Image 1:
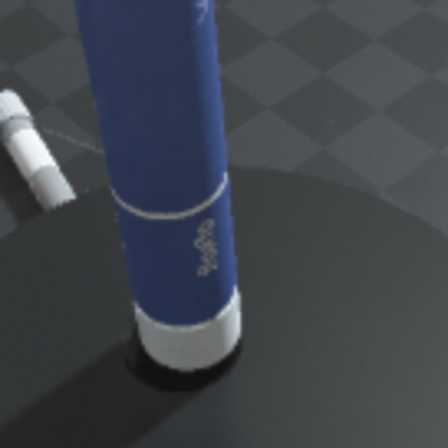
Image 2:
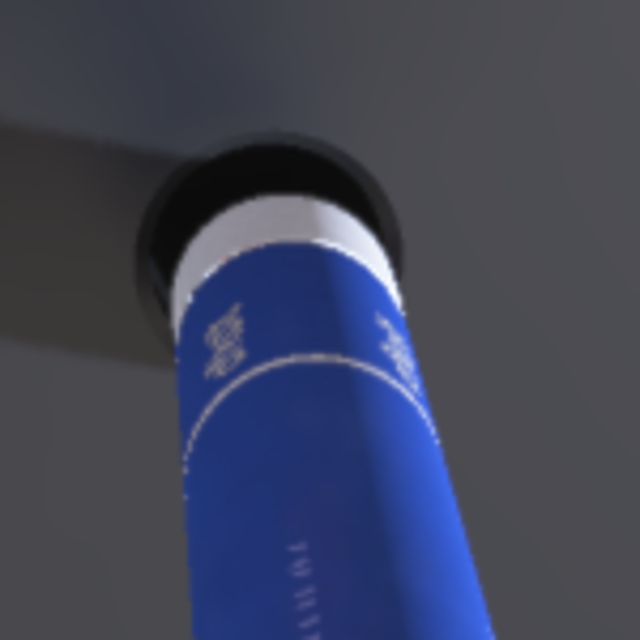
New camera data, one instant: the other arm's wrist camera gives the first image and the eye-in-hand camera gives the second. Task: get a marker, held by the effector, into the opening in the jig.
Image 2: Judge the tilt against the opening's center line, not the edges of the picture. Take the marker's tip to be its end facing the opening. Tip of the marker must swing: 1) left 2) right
1
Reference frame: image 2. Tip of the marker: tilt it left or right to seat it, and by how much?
Left by 3°
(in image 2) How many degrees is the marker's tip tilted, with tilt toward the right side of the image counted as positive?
3°
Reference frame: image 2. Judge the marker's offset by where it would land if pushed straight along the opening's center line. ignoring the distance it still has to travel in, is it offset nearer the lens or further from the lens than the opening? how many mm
further from the lens, 1.8 mm
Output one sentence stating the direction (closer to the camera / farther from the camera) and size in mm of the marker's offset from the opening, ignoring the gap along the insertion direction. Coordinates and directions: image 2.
The marker is 1.8 mm farther from the camera.
